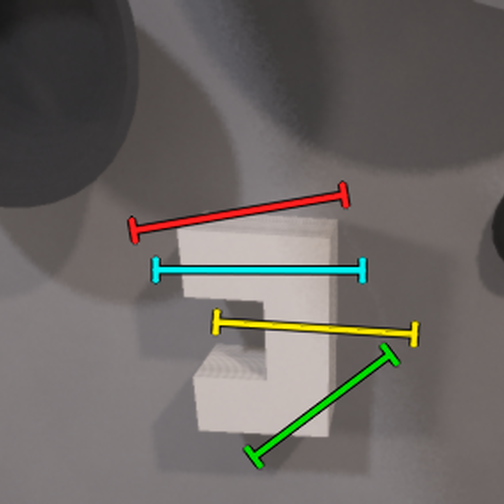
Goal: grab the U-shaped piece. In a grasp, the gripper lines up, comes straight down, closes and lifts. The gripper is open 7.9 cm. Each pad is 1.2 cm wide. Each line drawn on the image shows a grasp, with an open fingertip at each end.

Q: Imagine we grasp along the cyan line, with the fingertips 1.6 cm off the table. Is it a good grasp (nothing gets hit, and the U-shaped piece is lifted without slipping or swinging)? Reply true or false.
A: true
